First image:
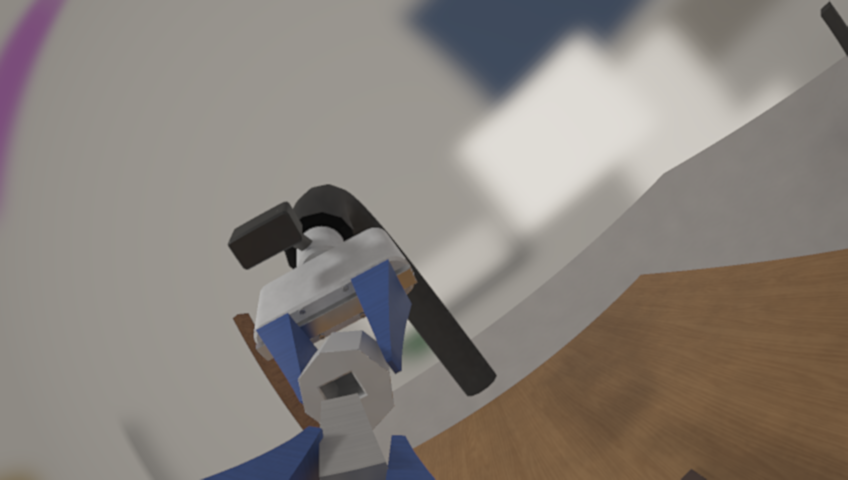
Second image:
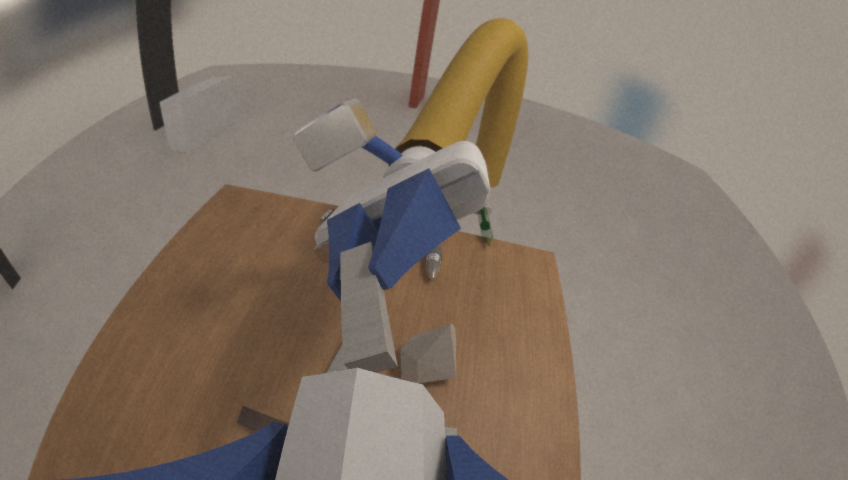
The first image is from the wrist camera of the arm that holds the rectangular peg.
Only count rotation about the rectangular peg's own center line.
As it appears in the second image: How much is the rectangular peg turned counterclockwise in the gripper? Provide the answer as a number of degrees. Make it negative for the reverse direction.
-15
